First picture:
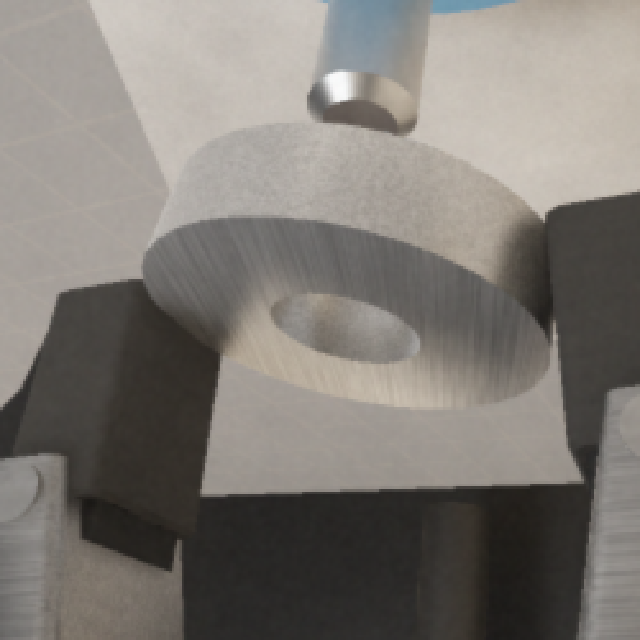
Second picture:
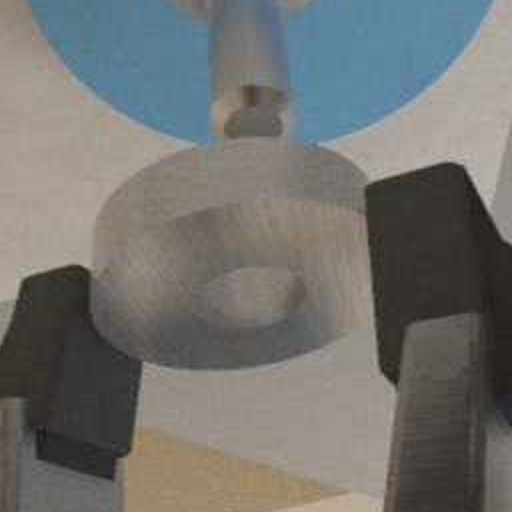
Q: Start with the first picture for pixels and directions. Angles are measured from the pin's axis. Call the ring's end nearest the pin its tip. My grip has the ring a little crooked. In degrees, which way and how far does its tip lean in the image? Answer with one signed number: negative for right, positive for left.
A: -5.4°

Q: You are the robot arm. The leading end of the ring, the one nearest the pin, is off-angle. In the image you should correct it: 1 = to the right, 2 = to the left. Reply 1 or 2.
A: 2

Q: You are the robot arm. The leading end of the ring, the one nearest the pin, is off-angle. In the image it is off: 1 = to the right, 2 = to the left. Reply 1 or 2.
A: 1

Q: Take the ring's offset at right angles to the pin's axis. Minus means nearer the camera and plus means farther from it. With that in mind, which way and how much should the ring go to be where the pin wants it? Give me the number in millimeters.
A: +2.9 mm

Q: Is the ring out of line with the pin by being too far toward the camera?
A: Yes

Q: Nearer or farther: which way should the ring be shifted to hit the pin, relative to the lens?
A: Farther

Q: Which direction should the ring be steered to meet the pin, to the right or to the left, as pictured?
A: It should be steered to the left.

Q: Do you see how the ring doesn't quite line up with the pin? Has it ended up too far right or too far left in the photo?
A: It's ended up too far right.

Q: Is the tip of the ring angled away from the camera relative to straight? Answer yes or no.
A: no
